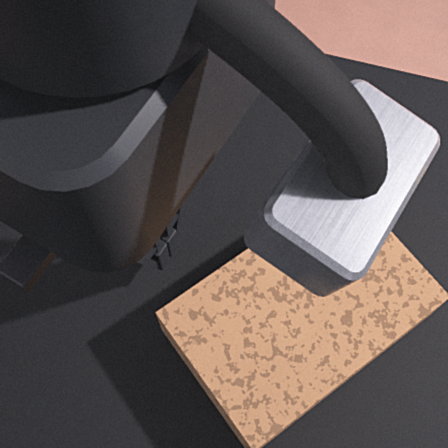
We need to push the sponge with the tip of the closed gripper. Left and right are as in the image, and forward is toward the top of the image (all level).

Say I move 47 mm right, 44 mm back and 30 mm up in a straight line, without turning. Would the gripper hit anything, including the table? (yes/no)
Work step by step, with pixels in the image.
Path of the gripper's tip: (160, 252) to (273, 332)
Height above the table: 14 mm to 45 mm
After 21 mm, a finger hits the sponge at (188, 290).
Answer: yes
